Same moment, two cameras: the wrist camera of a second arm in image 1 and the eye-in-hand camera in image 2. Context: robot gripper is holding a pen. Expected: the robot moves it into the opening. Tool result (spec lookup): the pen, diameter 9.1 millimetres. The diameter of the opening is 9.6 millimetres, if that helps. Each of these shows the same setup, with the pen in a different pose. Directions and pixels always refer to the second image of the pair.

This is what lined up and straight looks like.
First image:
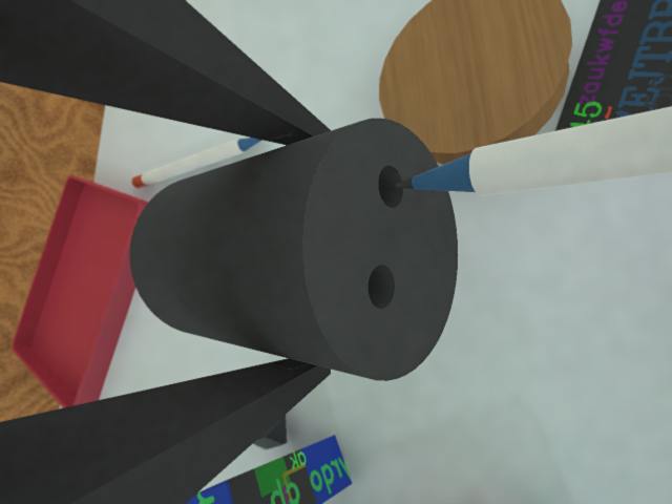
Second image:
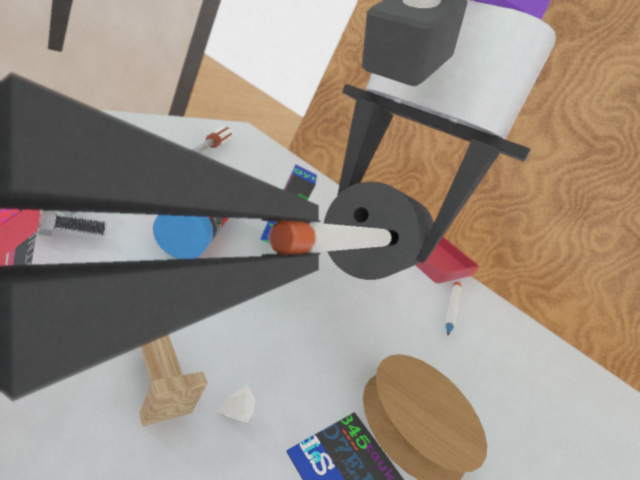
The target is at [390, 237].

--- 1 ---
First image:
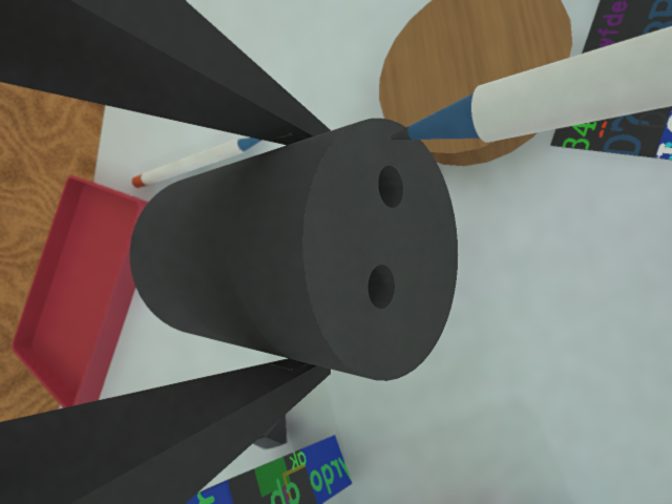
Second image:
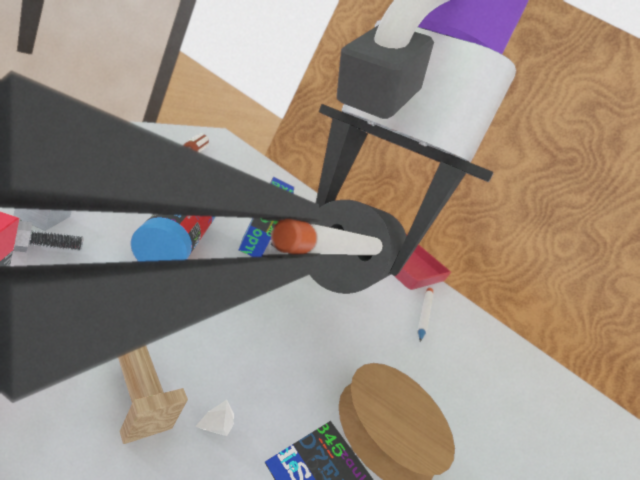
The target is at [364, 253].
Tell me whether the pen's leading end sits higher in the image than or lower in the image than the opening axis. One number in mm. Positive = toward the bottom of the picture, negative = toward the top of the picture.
-4.2

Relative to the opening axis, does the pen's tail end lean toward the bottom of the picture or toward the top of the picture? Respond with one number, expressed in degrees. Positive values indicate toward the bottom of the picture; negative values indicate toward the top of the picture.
-3

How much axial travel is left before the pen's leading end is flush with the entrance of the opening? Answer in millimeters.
6.6 mm

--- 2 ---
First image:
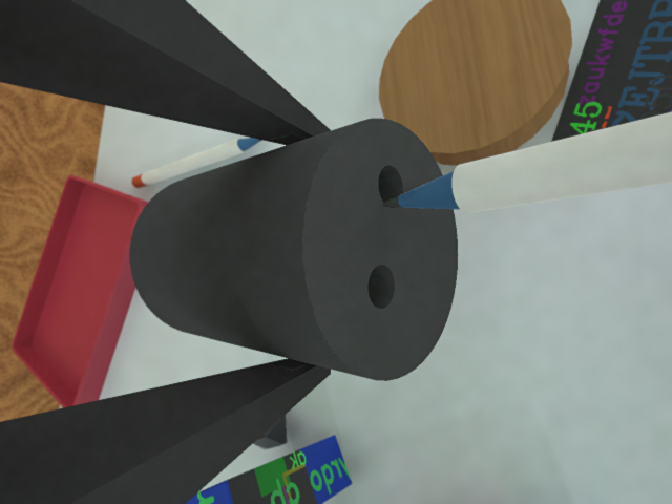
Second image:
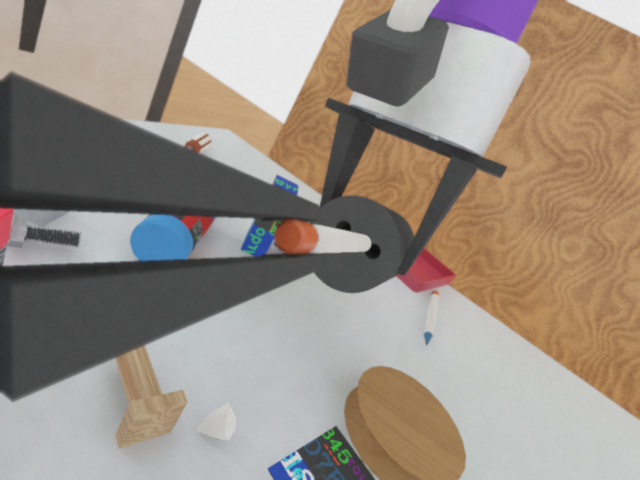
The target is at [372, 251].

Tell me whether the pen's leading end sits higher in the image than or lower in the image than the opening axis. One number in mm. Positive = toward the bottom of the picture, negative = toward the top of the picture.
-4.5

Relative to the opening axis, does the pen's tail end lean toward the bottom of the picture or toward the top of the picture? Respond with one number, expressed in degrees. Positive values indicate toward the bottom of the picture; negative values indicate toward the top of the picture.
-1

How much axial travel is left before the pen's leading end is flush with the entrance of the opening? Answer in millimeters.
0.2 mm
